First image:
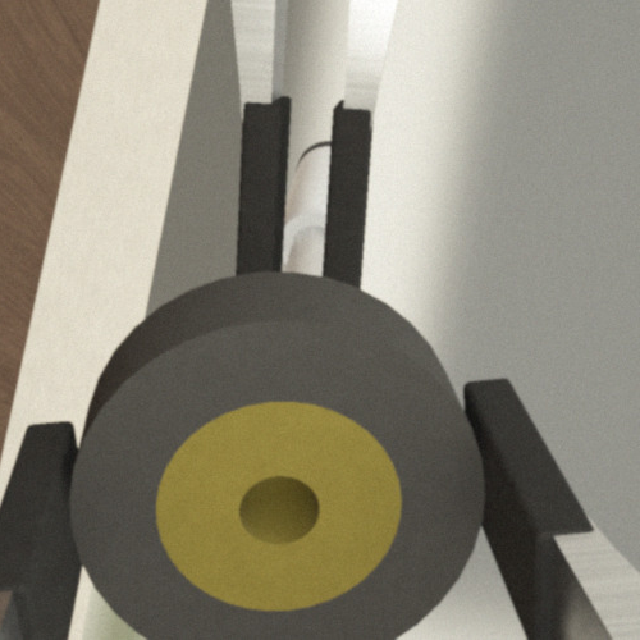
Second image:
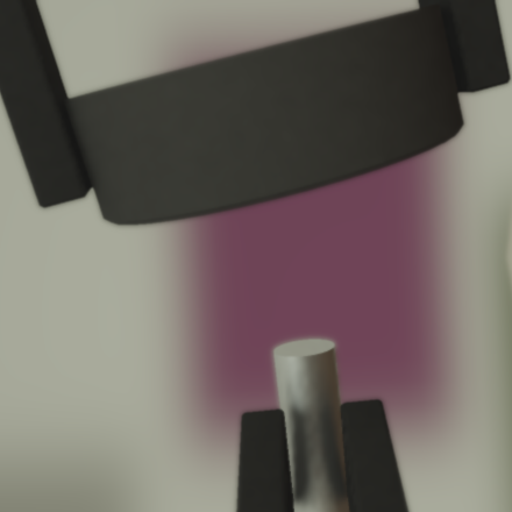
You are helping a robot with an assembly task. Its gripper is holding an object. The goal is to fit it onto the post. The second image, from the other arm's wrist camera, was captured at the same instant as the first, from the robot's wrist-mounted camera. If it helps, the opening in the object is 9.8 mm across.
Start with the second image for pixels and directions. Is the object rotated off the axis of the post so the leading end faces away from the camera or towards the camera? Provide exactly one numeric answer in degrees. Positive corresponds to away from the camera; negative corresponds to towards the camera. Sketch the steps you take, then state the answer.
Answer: If it were straight, the object would be seen about 85° from end-on
It's seen about 83° from end-on
Its tail end leans 85 - 83 = 2° towards the camera, so its leading end points away from the camera
=> 2
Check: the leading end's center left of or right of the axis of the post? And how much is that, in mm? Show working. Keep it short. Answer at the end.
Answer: Leading end at [285, 171], post at [304, 347]
Gap along the axis ≈ 25.5 mm
Pushed straight on, it lands at [305, 347]
Its miss has a component of 1.1 px right
Scale that way ≈ 6.92 px/mm
Offset = 1.1 / 6.92 = 0.2 mm
=> 0.2 mm right
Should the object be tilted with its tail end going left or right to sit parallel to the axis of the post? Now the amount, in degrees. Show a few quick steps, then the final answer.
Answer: Leading end at [285, 171]
10 mm back along its center line: [266, 99]
If it were straight, that would be at [277, 97]
The difference has a component of 11.4 px left
At about 7.41 px/mm, that's 11.4 / 7.41 = 1.5 mm
Its tail end leans asin(1.5 / 10) = 9° that way, so its leading end points right
=> 9° right
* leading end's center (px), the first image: [273, 442]
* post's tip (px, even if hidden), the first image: [291, 360]
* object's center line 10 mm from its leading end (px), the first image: [276, 482]
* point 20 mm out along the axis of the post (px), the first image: [278, 424]
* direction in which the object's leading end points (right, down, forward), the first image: [-0.06, -0.37, 0.93]
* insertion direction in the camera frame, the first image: [0.10, -0.39, 0.91]
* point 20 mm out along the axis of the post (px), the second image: [288, 210]
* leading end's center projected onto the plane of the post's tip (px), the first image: [290, 359]
